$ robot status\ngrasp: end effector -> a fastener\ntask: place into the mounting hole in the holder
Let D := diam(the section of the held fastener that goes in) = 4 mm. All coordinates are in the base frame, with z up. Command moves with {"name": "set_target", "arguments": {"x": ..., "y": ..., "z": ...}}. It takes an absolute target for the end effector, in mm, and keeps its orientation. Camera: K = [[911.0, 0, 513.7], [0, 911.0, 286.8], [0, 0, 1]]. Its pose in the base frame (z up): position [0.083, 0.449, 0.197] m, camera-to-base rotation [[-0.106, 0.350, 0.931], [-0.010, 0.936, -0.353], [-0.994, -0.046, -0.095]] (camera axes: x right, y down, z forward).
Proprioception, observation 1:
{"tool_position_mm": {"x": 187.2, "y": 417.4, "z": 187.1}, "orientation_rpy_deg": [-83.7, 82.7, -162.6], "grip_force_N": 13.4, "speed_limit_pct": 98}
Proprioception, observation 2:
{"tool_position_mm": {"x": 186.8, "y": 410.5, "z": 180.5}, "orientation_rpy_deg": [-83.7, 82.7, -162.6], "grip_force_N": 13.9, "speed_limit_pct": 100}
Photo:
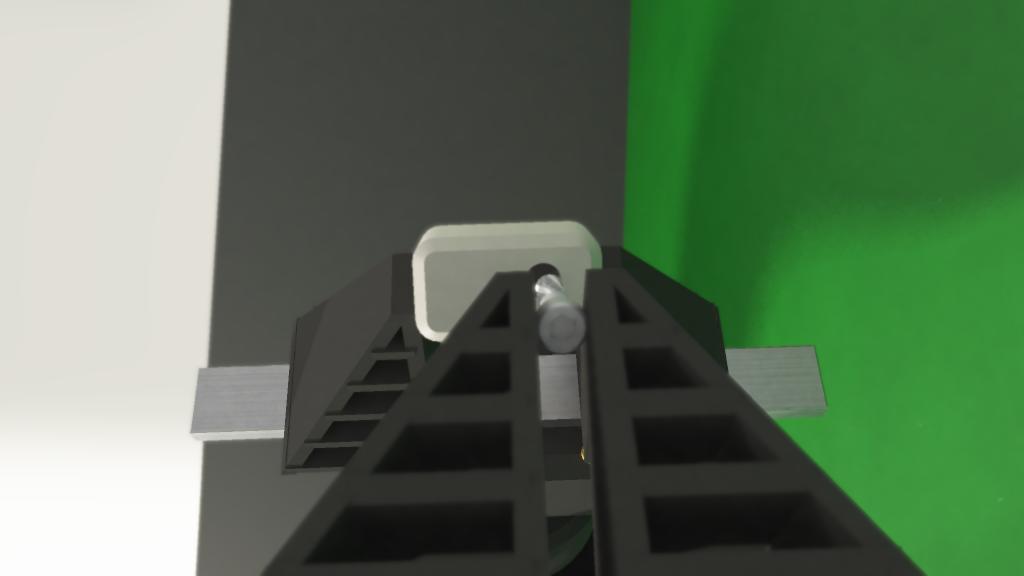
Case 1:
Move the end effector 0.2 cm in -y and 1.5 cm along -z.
{"name": "set_target", "arguments": {"x": 186.8, "y": 408.5, "z": 165.5}}
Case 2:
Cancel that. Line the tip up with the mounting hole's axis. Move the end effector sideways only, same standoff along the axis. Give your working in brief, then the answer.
Now at {"x": 186.8, "y": 410.5, "z": 180.5}
Move by {"x": 0.1, "y": 0.2, "z": 0.5}
x: 186.8 + 0.1 = 186.9
y: 410.5 + 0.2 = 410.7
z: 180.5 + 0.5 = 181.0
Final answer: {"name": "set_target", "arguments": {"x": 186.9, "y": 410.7, "z": 181.0}}
